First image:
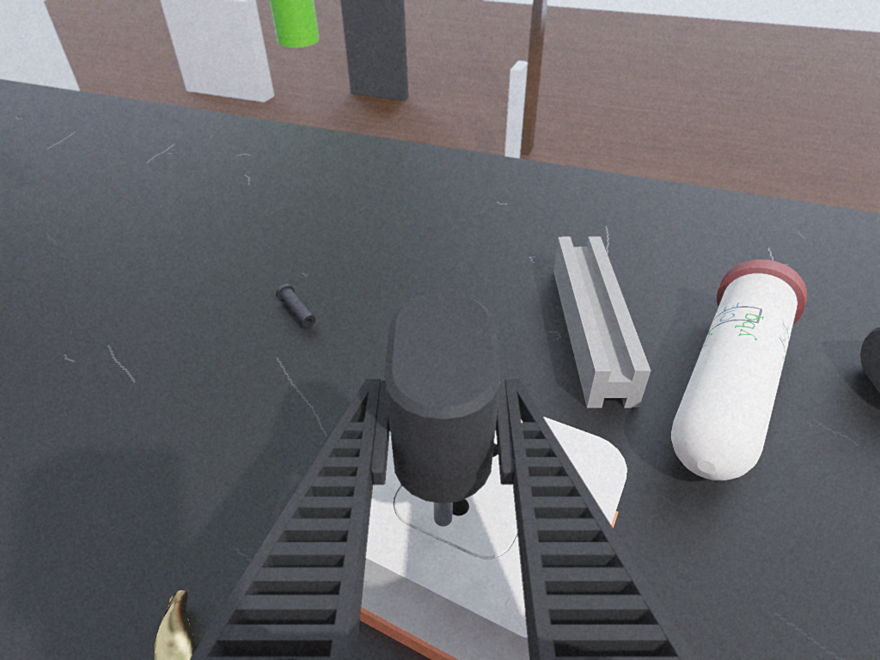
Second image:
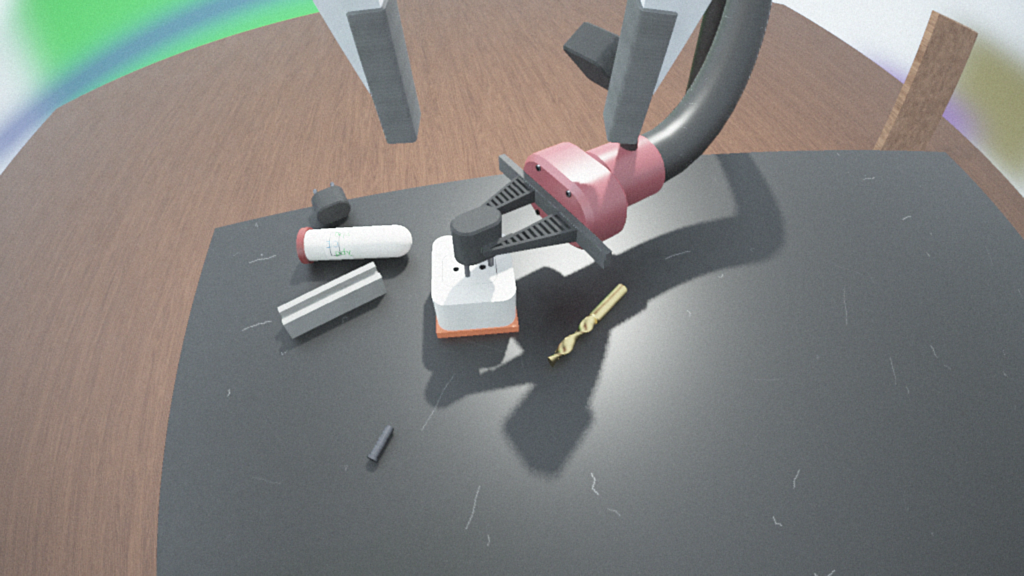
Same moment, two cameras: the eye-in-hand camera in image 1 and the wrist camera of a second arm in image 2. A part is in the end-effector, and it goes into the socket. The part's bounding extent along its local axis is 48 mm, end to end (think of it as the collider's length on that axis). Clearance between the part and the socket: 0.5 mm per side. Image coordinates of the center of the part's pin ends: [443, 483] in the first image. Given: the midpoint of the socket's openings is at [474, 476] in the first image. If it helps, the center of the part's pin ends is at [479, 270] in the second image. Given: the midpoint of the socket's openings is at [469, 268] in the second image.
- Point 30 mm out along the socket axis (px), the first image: [478, 397]
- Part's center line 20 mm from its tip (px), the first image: [442, 434]
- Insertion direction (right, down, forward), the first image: [0.01, 0.75, 0.66]
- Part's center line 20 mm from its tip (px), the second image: [478, 250]
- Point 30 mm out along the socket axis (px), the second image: [465, 238]
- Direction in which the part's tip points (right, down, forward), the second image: [-0.01, 0.64, 0.77]
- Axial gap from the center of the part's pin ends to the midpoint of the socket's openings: 3 mm
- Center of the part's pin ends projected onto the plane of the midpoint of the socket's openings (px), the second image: [479, 272]
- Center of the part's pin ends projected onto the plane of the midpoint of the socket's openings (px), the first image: [443, 490]
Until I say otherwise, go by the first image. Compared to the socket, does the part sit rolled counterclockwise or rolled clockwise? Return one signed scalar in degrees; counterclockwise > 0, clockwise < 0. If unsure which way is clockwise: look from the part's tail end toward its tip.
27
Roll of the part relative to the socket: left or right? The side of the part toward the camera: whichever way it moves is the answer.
Right
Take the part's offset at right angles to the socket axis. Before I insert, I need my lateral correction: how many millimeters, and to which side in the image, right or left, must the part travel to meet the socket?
8 mm, right
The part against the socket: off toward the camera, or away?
toward the camera
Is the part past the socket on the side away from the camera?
No
